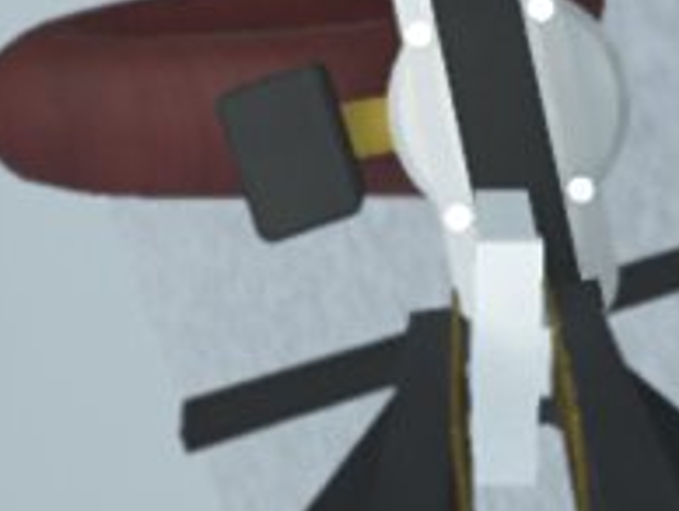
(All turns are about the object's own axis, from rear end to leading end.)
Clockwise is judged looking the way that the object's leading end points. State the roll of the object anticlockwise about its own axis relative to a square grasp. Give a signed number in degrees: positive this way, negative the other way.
-7.3
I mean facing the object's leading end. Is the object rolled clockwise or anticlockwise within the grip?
anticlockwise
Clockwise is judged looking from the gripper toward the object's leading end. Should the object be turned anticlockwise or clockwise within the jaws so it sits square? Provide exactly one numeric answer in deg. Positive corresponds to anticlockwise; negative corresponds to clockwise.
7.3
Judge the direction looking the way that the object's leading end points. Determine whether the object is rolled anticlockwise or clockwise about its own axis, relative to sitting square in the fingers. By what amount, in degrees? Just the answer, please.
clockwise, 7.3°
